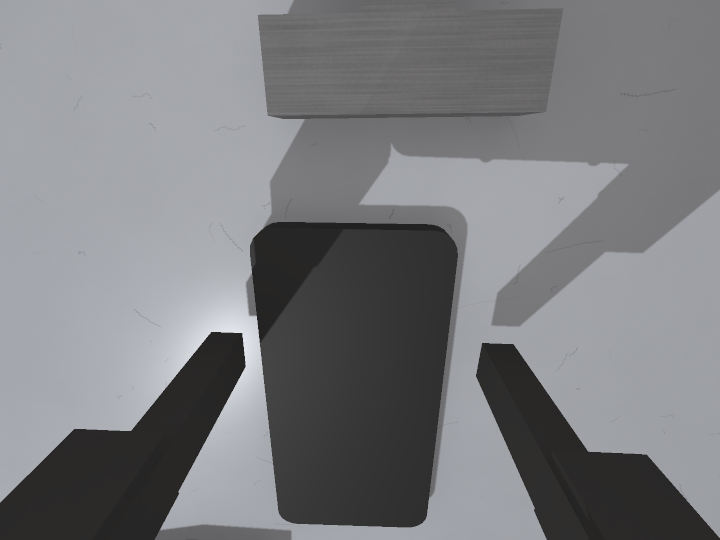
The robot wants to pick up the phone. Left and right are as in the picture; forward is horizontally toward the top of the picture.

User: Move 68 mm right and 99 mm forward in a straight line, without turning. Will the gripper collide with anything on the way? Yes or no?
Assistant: Yes
